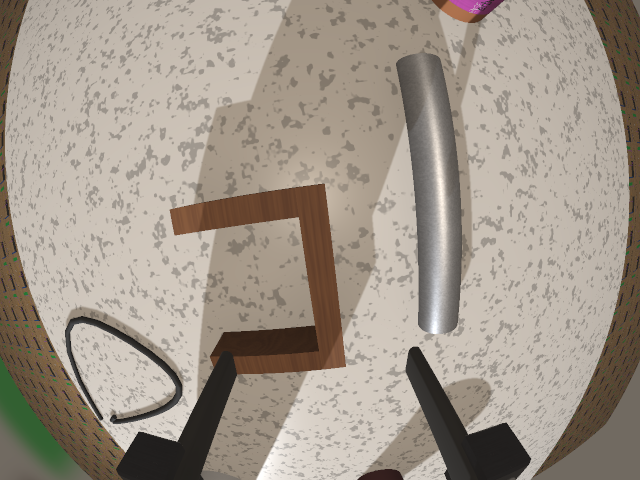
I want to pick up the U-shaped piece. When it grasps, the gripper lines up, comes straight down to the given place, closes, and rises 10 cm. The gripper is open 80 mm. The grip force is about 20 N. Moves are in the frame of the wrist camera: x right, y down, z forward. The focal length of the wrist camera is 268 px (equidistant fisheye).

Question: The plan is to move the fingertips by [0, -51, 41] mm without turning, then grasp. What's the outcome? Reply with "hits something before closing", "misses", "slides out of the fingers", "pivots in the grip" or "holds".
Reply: holds

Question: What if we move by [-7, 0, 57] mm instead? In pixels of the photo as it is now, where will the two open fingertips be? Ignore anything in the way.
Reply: [251, 326] and [370, 324]

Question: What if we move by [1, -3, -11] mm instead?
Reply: [230, 368] and [417, 362]
